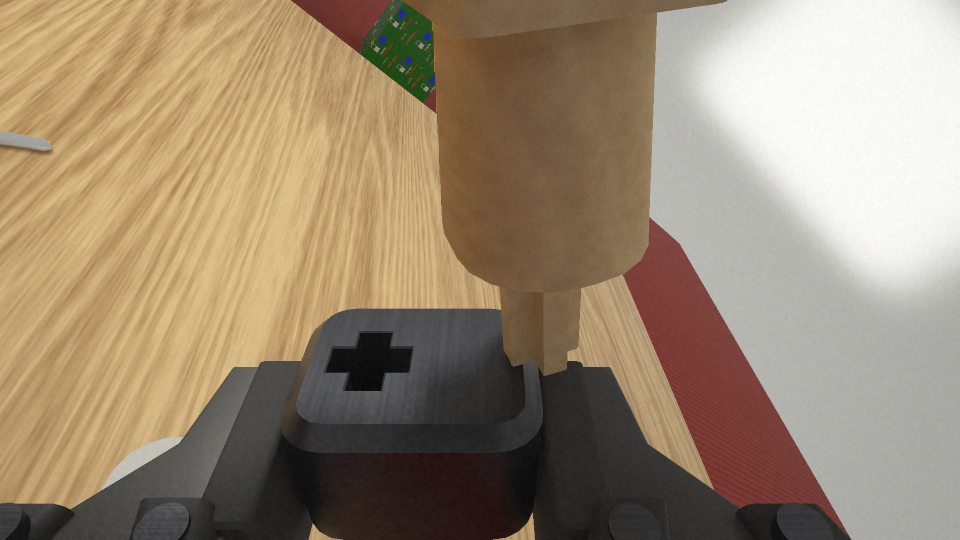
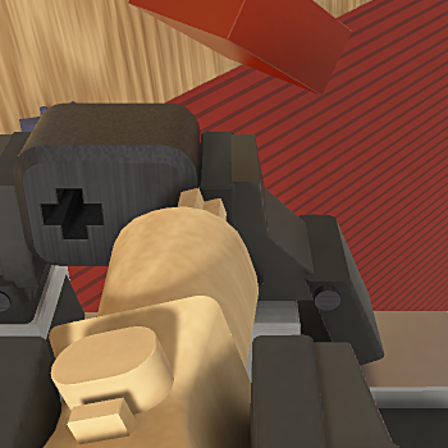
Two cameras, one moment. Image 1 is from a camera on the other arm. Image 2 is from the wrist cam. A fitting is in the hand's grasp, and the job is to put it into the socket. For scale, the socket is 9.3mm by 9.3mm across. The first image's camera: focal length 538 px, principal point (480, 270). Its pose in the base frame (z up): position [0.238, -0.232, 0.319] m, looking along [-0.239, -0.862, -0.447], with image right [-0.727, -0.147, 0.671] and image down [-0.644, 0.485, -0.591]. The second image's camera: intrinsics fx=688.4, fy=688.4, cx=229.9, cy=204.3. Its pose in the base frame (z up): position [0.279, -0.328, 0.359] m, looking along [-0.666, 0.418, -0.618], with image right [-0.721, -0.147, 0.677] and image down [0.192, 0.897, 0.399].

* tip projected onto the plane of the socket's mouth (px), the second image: (198, 209)
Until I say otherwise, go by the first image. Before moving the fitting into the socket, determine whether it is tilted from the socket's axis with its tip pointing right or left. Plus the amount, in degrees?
right, 4 degrees
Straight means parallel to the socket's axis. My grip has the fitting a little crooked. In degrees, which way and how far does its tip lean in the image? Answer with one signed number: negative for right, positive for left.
-4°
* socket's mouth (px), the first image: (369, 359)
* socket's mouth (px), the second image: (72, 215)
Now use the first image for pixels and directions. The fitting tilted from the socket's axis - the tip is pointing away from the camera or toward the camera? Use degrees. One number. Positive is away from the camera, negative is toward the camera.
0
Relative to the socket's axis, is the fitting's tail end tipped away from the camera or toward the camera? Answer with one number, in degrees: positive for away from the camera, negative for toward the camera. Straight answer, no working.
0
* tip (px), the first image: (540, 350)
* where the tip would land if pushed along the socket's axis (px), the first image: (540, 352)
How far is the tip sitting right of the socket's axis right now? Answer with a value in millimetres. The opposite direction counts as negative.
19.7
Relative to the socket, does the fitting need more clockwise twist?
Yes.
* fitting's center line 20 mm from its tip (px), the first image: (539, 194)
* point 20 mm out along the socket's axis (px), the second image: (42, 296)
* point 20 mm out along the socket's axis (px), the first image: (344, 203)
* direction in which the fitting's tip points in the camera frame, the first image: [0.07, 0.82, 0.57]
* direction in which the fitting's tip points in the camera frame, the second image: [0.06, -0.51, 0.86]
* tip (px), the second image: (198, 210)
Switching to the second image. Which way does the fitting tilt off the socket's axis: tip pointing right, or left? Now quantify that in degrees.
right, 4 degrees
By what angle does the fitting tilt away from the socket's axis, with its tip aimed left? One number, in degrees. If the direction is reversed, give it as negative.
-4
